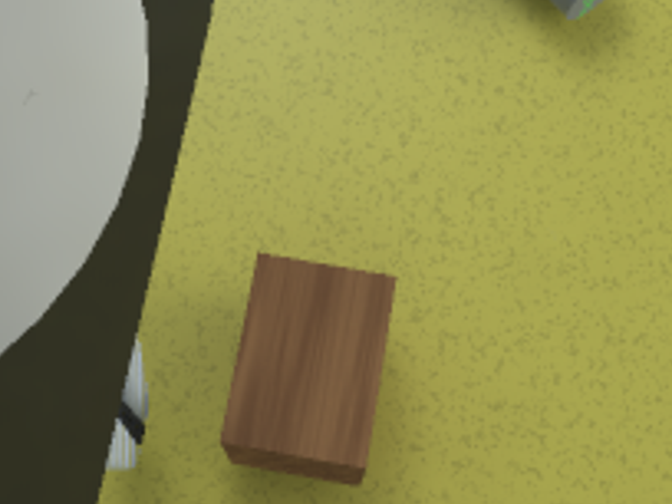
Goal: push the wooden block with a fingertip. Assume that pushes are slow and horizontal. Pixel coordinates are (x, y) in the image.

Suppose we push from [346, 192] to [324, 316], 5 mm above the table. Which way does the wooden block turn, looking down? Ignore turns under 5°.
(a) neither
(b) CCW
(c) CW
a
